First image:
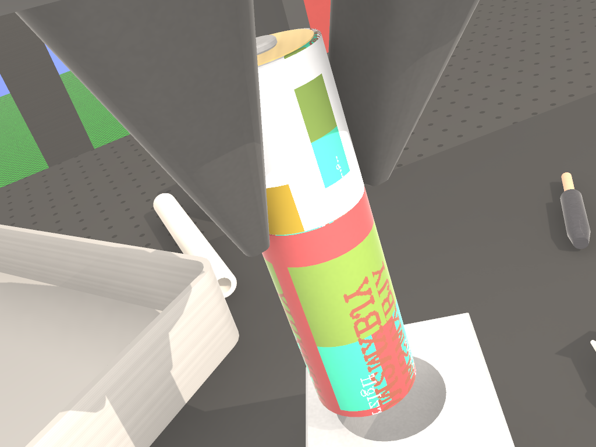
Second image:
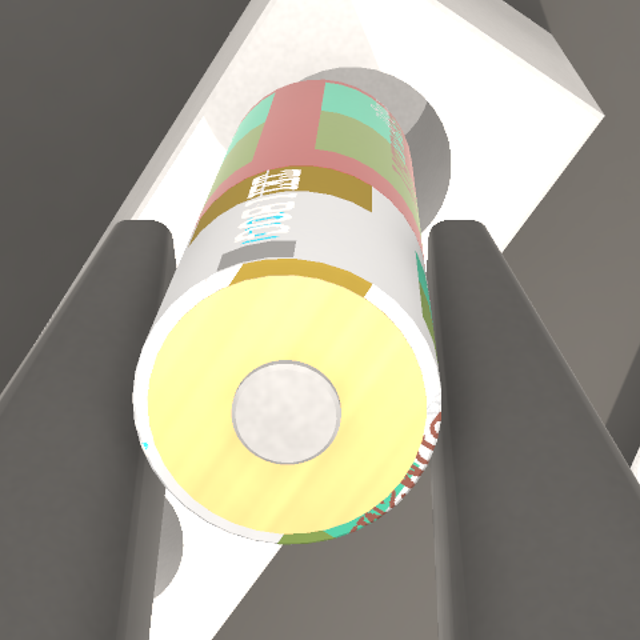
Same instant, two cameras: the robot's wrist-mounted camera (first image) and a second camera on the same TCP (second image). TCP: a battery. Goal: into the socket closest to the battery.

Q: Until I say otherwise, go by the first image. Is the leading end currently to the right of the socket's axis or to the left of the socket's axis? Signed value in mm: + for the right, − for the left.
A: -4
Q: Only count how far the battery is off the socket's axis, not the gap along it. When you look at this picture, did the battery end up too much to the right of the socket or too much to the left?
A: left
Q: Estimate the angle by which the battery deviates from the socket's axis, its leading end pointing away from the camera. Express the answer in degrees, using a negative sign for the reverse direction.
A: -3
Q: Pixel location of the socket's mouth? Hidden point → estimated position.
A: [389, 394]
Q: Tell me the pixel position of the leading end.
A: [365, 378]
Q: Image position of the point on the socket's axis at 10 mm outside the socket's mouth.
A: [380, 360]
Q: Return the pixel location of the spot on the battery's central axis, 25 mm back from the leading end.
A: [333, 282]
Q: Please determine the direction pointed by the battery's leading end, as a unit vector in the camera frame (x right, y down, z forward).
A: [0.29, 0.84, 0.46]
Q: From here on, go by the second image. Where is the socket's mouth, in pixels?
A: [351, 166]
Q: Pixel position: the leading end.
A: [319, 171]
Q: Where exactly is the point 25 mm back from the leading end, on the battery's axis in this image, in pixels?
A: [311, 230]
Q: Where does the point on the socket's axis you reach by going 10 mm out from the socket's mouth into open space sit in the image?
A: [351, 192]
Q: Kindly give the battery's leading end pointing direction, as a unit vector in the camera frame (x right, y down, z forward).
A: [0.01, -0.34, 0.94]
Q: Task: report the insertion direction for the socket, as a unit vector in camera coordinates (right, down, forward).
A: [0.00, -0.39, 0.92]
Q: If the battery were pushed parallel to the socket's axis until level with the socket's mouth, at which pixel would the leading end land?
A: [320, 155]
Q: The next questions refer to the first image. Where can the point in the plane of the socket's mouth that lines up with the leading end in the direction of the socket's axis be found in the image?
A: [372, 400]
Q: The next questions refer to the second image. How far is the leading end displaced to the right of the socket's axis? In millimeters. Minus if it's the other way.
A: -4
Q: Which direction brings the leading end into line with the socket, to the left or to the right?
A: right
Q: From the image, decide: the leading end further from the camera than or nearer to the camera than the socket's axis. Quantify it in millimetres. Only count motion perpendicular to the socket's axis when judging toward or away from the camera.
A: 1 mm nearer
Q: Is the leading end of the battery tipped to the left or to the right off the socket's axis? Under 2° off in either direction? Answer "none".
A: none
